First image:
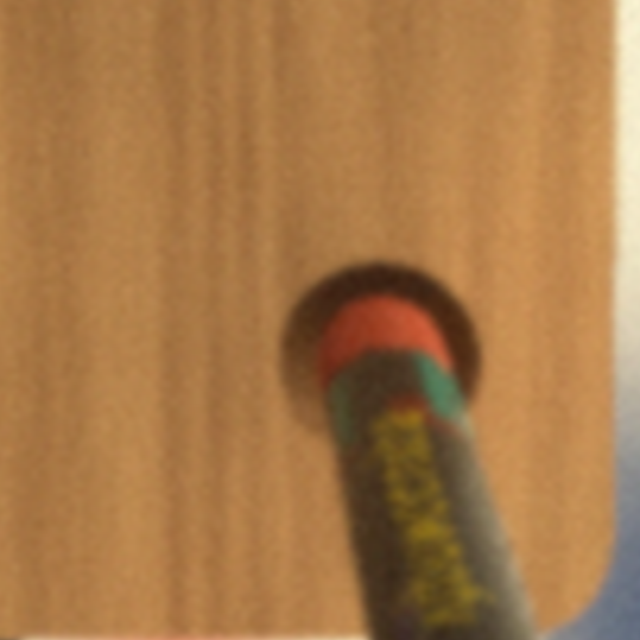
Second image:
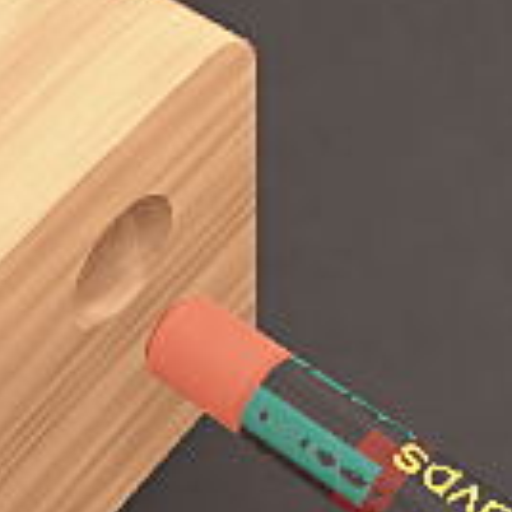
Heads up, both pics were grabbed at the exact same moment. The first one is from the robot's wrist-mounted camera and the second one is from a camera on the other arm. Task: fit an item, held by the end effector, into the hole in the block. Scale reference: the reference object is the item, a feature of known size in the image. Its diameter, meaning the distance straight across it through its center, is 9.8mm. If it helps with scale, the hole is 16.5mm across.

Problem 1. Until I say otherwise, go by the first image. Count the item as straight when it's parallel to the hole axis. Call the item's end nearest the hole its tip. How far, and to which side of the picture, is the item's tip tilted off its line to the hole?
4° to the left
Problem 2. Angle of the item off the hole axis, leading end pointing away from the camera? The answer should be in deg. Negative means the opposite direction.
2
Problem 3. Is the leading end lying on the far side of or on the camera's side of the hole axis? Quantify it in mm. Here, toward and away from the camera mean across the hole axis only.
3.4 mm to the camera's side
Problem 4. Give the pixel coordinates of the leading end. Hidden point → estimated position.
(379, 357)
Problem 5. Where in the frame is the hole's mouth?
(379, 360)
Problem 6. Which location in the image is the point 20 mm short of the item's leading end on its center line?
(401, 442)
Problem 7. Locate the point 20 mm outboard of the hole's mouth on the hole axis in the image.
(382, 450)
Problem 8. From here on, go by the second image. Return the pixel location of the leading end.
(170, 330)
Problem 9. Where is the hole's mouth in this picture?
(122, 261)
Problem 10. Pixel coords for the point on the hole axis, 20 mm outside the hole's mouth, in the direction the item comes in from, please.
(273, 361)
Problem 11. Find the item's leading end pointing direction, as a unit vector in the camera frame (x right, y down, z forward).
[-0.77, -0.55, 0.32]
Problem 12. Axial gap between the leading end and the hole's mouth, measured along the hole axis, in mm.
9.4 mm
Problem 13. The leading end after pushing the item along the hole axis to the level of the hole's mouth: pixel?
(101, 284)
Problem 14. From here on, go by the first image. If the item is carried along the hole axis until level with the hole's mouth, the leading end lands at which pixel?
(377, 319)
